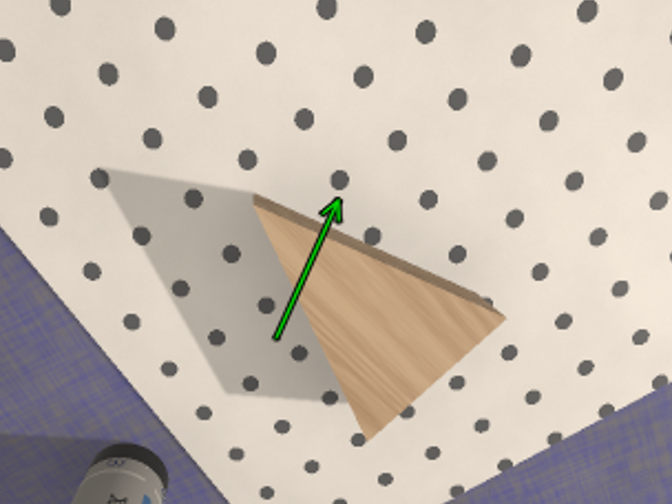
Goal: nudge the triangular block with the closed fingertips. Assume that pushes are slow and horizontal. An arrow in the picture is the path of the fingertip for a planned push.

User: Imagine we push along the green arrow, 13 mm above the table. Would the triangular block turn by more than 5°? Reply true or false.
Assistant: true
